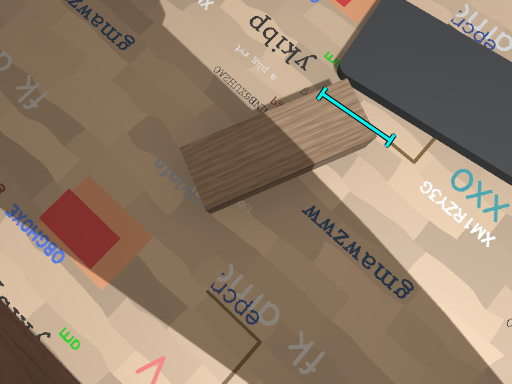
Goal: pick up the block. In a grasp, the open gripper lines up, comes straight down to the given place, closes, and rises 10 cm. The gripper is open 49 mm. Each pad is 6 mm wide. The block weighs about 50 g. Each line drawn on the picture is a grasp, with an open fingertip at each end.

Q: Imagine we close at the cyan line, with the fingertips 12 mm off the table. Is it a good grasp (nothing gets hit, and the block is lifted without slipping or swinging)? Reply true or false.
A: false
